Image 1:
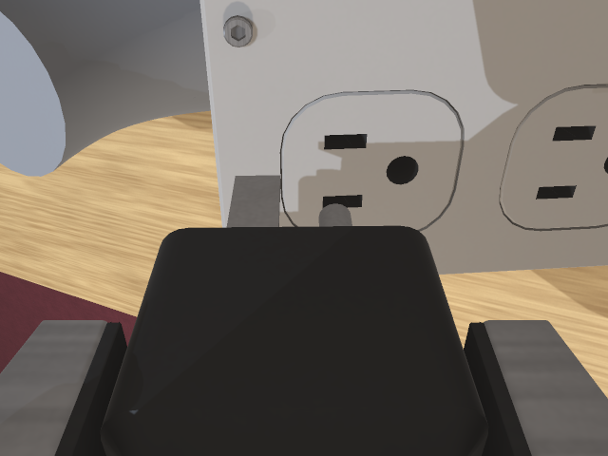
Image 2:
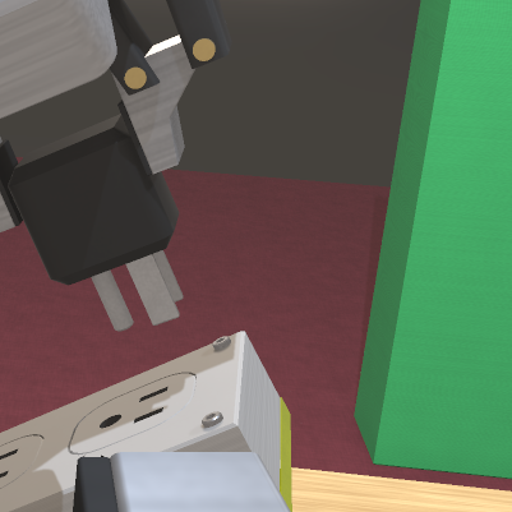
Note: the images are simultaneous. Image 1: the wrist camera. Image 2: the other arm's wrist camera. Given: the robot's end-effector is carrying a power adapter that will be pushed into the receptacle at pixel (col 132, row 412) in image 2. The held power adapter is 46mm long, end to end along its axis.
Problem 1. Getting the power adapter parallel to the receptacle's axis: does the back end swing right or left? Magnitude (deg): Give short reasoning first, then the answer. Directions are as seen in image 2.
Tip at (148, 319)
30 mm back along its center line: (96, 202)
If it were straight, that would be at (87, 206)
The difference has a component of 9.1 px right
At about 4.42 px/mm, that's 9.1 / 4.42 = 2.1 mm
Its back end leans asin(2.1 / 30) = 4° that way, so its tip points left
Answer: Left, 4°
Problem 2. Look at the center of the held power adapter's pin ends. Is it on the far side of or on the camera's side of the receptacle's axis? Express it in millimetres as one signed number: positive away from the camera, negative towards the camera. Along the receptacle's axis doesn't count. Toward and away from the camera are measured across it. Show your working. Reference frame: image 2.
Image 2: tip at (148, 319), receptacle at (132, 412)
Image 1: tip at (294, 215), receptacle at (371, 171)
Let g be the gap along the axis, d the offset away from image 2's camera, and s the offset to the right in image 2
s ≈ 13.8 mm
In image 2 it looks 17.0 mm out along the axis: 0.95 g + 0.31 d - 0.01 s = 17.0
In image 1 it looks 2.0 mm out along the axis: 0.52 g + 0.85 d - 0.1 s = 2.0
Solving: g = 20.9 mm, d = -8.8 mm
Answer: -8.8
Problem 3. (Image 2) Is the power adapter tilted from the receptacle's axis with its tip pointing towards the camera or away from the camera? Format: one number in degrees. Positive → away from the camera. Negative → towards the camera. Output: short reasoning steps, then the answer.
If it were straight, the power adapter would be seen about 75° from end-on
It's seen about 74° from end-on
Its back end leans 75 - 74 = 1° towards the camera, so its tip points away from the camera
Answer: +1
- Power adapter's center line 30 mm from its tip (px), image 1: (295, 376)
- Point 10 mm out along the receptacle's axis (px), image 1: (382, 200)
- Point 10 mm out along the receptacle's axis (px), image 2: (112, 377)
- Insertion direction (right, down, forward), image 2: [0.48, 0.87, 0.13]
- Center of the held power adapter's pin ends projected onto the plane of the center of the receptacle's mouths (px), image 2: (189, 396)
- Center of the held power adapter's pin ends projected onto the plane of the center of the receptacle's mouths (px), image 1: (286, 150)
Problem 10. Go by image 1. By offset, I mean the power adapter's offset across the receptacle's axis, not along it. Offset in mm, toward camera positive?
8.9 mm
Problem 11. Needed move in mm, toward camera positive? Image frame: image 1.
-8.9 mm
